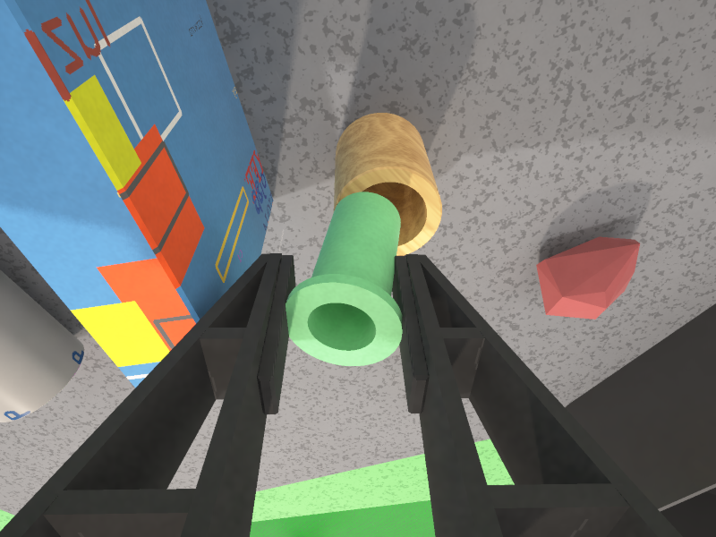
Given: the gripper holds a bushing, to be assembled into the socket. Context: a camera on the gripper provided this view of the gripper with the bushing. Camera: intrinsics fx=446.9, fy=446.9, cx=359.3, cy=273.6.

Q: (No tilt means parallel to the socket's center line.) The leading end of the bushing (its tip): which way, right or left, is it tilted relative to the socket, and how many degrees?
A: Right, 10°

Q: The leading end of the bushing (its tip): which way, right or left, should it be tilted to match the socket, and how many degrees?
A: Left, 10°

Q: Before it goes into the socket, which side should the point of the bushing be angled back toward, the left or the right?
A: It should be angled back toward the left.

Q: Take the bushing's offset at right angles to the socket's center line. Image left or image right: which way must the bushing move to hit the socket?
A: Image right
